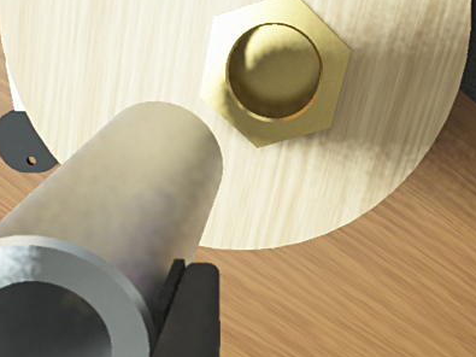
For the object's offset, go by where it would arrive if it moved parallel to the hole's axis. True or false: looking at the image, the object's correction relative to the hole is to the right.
True

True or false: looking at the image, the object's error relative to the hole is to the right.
False

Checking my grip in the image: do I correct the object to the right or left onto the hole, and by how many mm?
Right, 27.1 mm

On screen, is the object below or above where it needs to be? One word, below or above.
below
